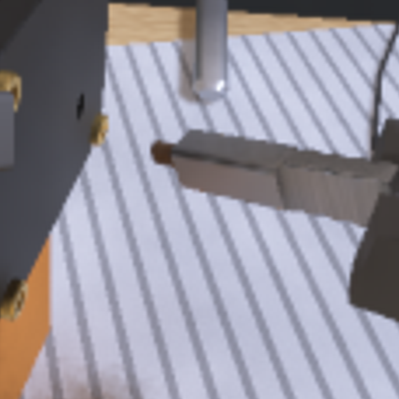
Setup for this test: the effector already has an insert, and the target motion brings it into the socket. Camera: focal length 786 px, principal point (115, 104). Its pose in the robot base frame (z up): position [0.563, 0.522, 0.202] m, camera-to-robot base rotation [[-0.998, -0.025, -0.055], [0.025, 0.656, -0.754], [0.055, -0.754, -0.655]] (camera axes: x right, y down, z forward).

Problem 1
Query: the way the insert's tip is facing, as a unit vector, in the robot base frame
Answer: [0.70, -0.60, -0.40]

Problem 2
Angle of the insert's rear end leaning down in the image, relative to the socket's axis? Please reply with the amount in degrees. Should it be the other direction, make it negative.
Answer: -3.2

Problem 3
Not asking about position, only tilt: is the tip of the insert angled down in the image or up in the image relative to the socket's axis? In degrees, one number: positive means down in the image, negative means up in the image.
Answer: +3.2

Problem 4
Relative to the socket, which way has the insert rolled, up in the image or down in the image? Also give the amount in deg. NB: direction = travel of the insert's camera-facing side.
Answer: Unclear from this view: somewhere between 11.0 degrees up and 52.0 degrees down. A closer look or another angle would help.

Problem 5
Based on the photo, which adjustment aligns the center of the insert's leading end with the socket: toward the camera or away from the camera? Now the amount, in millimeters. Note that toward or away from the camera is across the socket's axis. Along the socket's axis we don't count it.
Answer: Hard to tell from this view: probably between 11.0 mm toward and 1.0 mm away. A closer look or another angle would help.

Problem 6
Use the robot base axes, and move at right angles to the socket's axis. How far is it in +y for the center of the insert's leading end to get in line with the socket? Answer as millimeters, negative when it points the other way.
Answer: -0.3

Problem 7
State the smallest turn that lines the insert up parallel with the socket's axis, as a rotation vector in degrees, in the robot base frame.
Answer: [-8, -23, 20]

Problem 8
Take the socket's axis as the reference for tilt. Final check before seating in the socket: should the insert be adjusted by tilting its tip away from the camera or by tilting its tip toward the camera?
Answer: It should be adjusted by tilting its tip 31.1° toward the camera.
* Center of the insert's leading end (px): (156, 152)
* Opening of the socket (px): (80, 107)
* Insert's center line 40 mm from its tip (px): (355, 191)
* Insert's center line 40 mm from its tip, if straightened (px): (371, 208)
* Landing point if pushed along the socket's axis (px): (79, 132)
